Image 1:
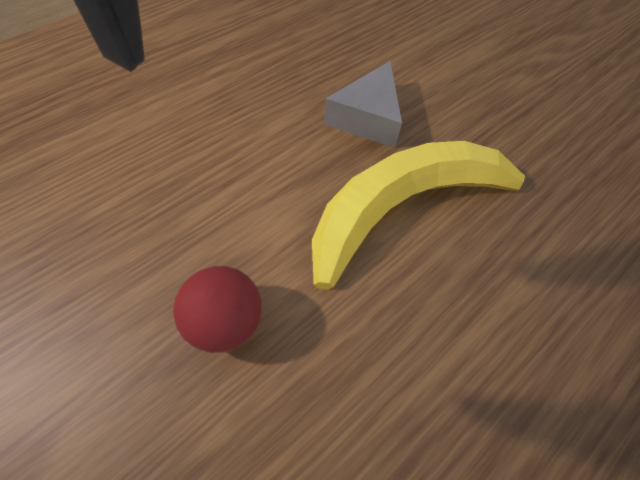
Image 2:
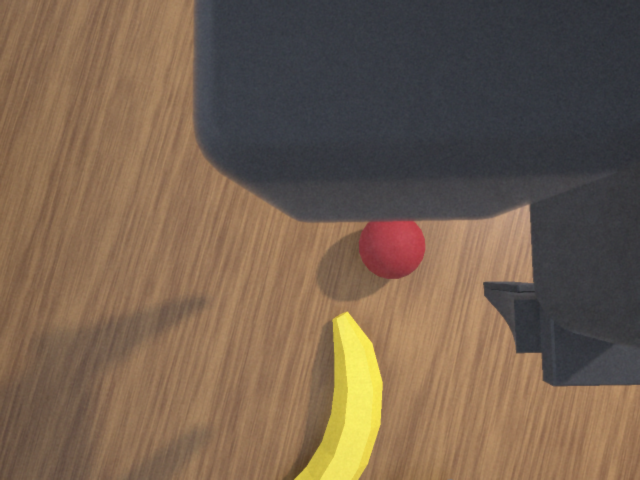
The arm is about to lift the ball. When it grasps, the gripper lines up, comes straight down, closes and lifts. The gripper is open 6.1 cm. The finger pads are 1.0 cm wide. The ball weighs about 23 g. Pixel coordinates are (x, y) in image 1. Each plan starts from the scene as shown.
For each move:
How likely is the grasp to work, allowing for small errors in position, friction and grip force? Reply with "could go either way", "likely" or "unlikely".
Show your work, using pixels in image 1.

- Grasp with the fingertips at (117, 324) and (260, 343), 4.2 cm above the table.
Way in: clear.
Between the pads: nothing. They close 0.6 cm short of it.
Answer: unlikely

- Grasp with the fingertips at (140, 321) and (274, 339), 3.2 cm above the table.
Way in: clear.
The fingers overlap it by 0.8 cm from their tips.
They meet a corner or a slope.
That's too steep for friction to hold.
Answer: unlikely

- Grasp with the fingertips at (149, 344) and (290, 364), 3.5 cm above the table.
Way in: clear.
Between the pads: nothing. They close 0.4 cm to the side of it.
Answer: unlikely

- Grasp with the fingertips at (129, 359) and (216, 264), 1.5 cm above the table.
Way in: clear.
The fingers overlap it by 2.1 cm from their tips.
They only catch its edge, so the first finger pushes it aside.
Answer: unlikely

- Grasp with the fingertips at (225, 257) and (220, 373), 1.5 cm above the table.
Way in: clear.
The fingers overlap it by 2.7 cm from their tips.
Width at the pads: 4.1 cm
Once gripped, the pads press on it head-on.
Weight: about 23 g
Center of mass: (218, 308), 0.1 cm horizontally from the middle of where it's gripped
The pads can hold that.
Answer: likely

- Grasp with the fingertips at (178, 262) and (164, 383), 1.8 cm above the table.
Way in: clear.
The fingers overlap it by 1.3 cm from their tips.
They only catch its edge, so the first finger pushes it aside.
Answer: unlikely

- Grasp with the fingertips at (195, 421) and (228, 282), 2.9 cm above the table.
Way in: a finger hits the ball at (216, 273).
Answer: unlikely
